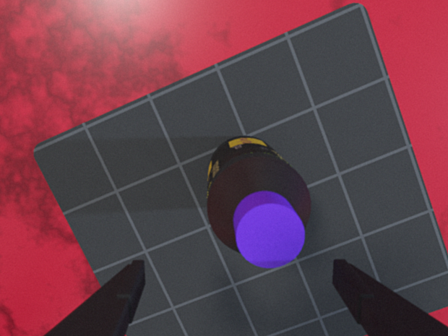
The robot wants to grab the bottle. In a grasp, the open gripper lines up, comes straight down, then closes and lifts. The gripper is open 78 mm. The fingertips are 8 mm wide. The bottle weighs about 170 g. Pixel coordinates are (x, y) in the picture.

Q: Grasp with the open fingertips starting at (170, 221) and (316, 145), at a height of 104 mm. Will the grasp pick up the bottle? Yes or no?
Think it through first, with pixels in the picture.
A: Way in: clear.
The fingers overlap it by 28 mm from their tips.
They meet a corner or a slope.
That's too steep for friction to hold.
Answer: No
